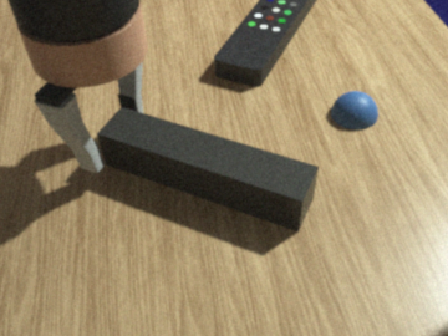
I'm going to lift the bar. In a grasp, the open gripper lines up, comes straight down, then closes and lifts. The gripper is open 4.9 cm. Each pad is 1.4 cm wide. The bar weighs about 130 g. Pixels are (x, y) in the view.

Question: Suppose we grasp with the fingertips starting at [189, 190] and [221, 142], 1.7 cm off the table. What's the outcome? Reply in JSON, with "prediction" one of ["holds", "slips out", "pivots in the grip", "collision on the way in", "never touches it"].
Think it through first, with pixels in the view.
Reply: Way in: clear.
The fingers overlap it by 1.4 cm from their tips.
Width at the pads: 3.0 cm
Once gripped, the pads press on it head-on.
Weight: about 130 g
Center of mass: [204, 165], 0.2 cm horizontally from the middle of where it's gripped
The pads can hold that.
Answer: {"prediction": "holds"}
